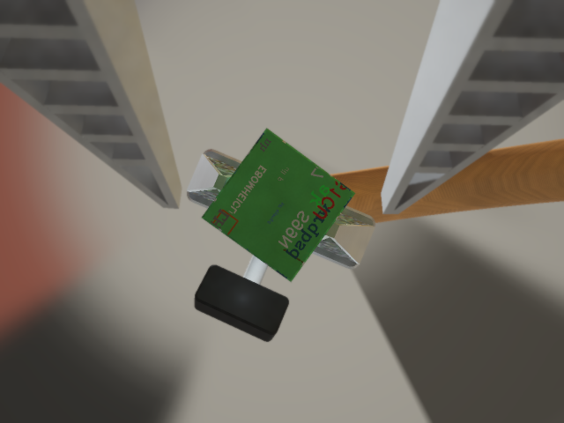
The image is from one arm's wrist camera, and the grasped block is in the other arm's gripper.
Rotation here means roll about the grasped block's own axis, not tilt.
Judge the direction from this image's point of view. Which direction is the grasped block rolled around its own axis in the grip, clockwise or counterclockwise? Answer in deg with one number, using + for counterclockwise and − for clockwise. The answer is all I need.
-13
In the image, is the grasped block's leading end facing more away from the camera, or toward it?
Toward
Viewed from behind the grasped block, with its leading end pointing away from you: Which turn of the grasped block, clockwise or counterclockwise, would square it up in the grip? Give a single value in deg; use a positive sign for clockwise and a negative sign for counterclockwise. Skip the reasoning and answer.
13
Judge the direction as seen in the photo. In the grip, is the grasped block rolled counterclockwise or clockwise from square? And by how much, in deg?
Clockwise, 13°
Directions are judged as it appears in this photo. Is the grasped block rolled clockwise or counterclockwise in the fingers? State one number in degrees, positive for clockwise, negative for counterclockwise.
13
